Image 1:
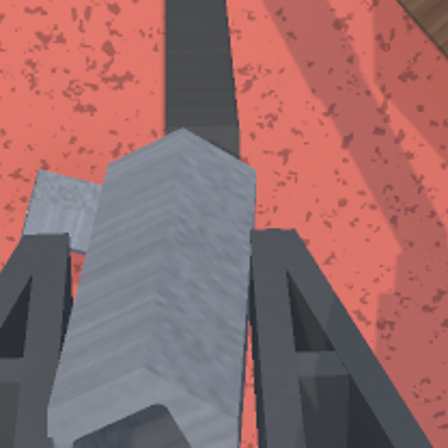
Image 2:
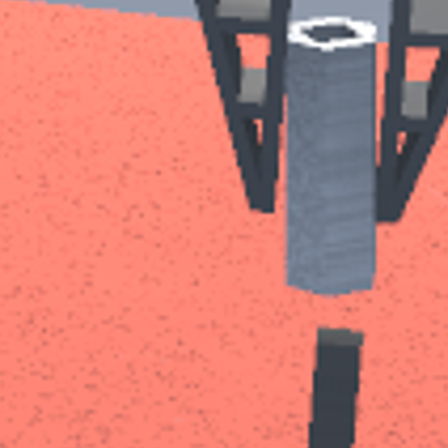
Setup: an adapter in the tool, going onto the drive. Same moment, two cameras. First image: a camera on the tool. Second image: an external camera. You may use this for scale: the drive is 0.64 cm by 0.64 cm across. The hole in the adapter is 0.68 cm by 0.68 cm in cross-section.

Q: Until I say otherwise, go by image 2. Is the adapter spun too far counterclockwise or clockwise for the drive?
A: Counterclockwise
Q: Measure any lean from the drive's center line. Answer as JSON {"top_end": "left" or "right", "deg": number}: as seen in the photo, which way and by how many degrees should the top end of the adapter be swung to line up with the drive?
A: {"top_end": "right", "deg": 5}
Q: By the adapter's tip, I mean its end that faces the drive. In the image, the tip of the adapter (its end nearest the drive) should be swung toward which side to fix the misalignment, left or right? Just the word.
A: left
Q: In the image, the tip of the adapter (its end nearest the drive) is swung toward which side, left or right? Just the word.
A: right
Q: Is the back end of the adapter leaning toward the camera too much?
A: Yes
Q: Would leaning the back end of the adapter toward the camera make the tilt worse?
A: Yes
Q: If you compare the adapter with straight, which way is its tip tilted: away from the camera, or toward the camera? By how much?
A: Away from the camera, 3 degrees
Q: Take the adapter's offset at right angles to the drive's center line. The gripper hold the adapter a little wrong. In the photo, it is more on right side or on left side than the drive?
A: Left side
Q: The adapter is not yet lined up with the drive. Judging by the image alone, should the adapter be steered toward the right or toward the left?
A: Toward the right
